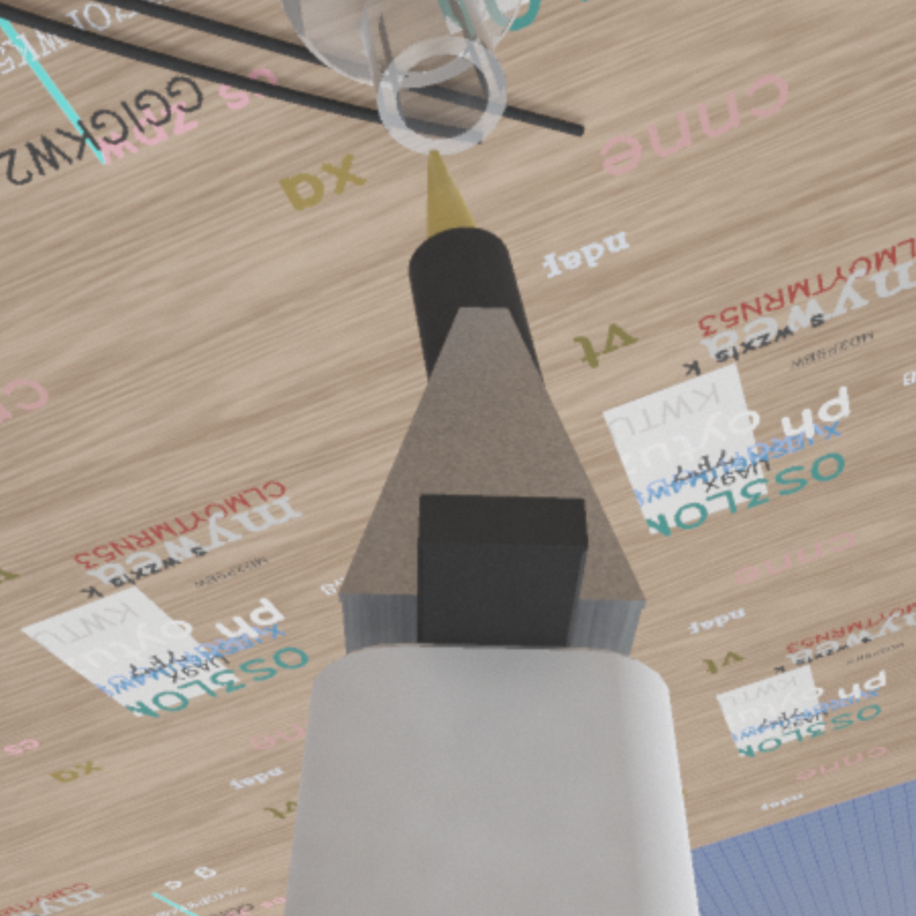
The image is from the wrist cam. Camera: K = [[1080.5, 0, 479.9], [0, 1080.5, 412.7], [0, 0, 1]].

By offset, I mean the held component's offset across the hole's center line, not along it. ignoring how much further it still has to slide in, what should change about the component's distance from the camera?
make it closer
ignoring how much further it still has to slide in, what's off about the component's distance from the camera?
it's too far
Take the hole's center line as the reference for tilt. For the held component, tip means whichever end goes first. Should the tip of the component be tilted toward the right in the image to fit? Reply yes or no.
no
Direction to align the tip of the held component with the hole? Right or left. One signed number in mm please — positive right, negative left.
4.4
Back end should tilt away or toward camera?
toward
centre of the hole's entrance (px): (443, 98)
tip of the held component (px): (433, 154)
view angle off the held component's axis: 38 degrees
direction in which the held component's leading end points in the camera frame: [-0.17, -0.77, 0.62]
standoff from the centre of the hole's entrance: 9.5 mm
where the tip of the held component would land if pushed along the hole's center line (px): (426, 126)
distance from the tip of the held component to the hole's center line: 6.5 mm
